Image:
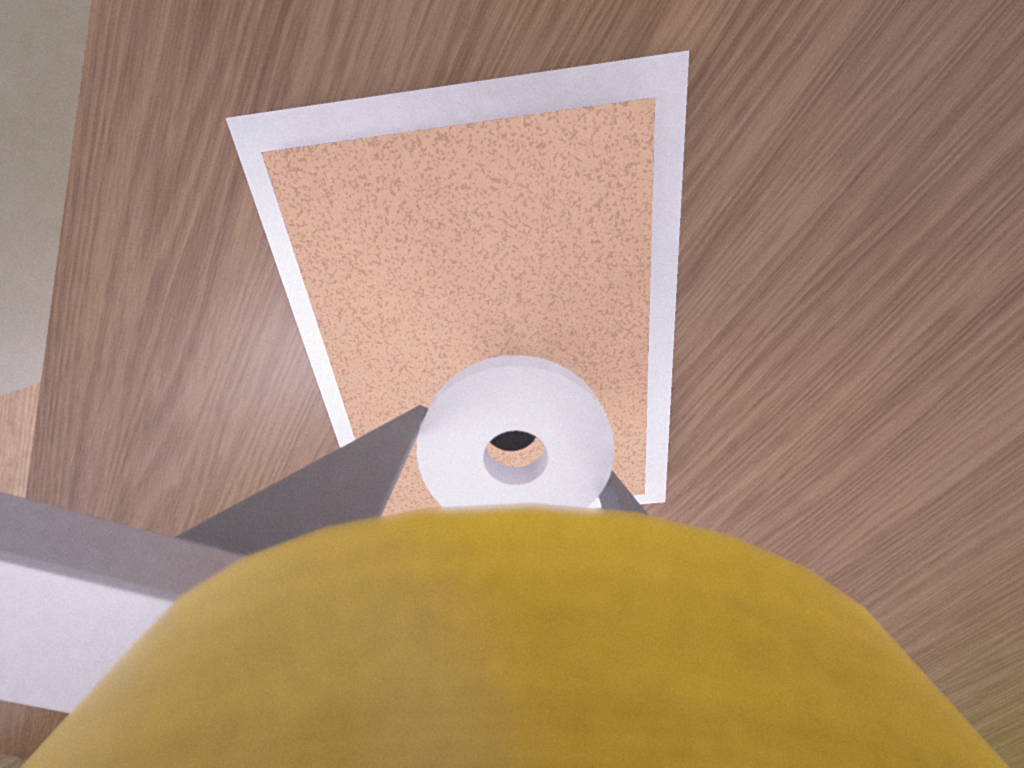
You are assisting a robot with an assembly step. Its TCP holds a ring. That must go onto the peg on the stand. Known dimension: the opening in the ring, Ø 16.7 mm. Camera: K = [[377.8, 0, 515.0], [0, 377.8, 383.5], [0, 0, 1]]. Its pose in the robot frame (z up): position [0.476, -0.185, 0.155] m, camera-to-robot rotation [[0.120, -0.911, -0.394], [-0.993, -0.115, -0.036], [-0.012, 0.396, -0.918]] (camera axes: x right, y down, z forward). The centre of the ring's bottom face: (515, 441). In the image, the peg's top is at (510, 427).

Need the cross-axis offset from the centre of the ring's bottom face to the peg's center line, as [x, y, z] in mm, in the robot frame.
[0.2, 1.5, 0.0]
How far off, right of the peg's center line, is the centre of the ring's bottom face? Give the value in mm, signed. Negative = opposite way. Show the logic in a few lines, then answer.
Leading end at (515, 441), peg at (510, 427)
Gap along the axis ≈ 6.7 mm
Pushed straight on, it lands at (515, 429)
Its miss has a component of 5.1 px right
Scale that way ≈ 3.43 px/mm
Offset = 5.1 / 3.43 = 1.5 mm
=> +1.5
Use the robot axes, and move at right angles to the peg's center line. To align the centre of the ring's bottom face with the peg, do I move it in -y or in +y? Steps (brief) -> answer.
Move right ≈ -1.5 mm, along [0.09, -1.00, 0.00]
Move away from the camera ≈ -0.4 mm, along [-1.00, -0.09, 0.00]
y: -1.5 × -1.0 + -0.4 × -0.09 = 1.5 mm
=> +y
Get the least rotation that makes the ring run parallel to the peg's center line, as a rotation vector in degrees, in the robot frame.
[-1, 0, 0]
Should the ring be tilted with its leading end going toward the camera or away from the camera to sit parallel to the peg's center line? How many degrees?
0°
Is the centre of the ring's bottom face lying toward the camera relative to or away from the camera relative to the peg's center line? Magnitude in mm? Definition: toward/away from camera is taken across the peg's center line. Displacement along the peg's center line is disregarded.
away, 0.4 mm
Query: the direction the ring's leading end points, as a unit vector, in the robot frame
[0.00, 0.01, -1.00]
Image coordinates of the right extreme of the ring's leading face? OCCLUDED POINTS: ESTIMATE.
(606, 444)
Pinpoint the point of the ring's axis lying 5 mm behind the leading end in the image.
(515, 451)
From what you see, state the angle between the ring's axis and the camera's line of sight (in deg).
32°
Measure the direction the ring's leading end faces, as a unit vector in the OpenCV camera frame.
[0.00, -0.39, 0.92]
